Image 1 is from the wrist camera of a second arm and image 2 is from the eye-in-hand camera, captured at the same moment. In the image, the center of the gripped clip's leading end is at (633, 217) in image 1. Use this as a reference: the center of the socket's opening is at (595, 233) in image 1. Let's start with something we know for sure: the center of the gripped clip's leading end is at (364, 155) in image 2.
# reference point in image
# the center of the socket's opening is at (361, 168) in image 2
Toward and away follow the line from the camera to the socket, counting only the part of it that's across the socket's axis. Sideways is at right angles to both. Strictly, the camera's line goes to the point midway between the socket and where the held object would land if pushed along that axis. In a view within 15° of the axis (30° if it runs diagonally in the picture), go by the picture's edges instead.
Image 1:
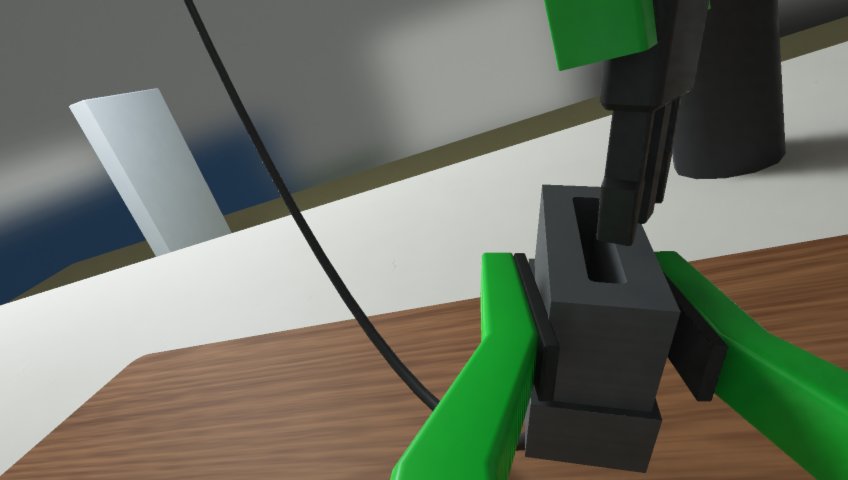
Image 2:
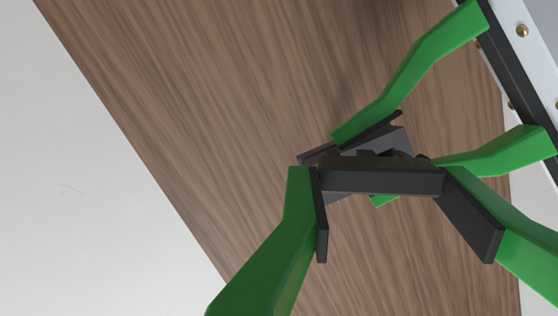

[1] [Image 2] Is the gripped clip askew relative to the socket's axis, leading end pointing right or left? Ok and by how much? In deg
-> 7° right
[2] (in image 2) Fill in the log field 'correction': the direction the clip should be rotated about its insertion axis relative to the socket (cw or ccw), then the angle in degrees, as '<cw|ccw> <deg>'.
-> ccw 23
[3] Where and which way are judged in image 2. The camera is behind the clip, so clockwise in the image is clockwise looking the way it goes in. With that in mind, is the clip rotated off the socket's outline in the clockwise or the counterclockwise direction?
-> It's rotated off in the clockwise direction.
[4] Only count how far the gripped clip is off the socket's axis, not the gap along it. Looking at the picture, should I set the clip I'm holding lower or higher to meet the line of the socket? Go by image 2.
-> lower
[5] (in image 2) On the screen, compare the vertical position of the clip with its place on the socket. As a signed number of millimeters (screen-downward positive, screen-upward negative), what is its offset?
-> -6 mm
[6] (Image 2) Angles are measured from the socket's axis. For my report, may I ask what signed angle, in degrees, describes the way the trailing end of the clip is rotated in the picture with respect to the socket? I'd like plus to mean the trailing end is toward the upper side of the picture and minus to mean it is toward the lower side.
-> -4°
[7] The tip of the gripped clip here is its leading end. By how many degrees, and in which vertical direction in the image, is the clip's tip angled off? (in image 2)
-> 4° up
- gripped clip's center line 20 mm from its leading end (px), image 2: (370, 166)
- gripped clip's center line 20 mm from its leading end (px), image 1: (650, 107)
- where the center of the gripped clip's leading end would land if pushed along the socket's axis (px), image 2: (361, 154)
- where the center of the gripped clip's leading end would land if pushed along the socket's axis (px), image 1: (628, 240)
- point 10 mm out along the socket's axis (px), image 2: (367, 172)
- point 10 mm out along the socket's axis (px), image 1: (603, 186)
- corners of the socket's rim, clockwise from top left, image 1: (571, 196), (600, 198), (628, 284), (588, 281)
